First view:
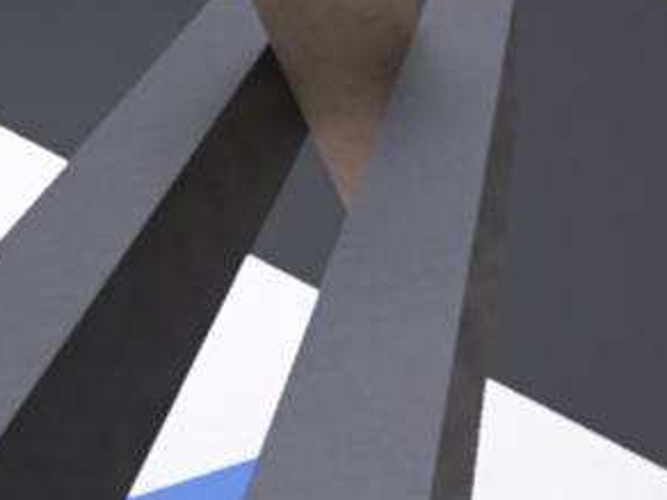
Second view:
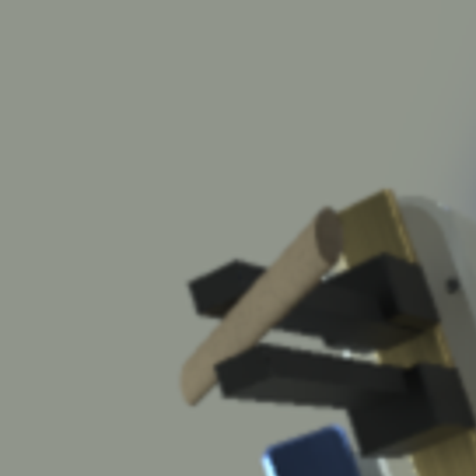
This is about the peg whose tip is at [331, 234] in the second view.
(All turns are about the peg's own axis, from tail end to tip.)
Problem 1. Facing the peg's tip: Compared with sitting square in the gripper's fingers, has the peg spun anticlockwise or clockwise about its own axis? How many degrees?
clockwise, 17°
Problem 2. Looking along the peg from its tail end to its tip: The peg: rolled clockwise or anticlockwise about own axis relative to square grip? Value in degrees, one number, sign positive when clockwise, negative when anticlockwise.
-17
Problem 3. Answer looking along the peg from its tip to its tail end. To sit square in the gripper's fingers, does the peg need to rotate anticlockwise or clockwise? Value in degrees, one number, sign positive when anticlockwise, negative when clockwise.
17
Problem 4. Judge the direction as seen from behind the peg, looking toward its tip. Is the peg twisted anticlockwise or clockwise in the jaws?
anticlockwise
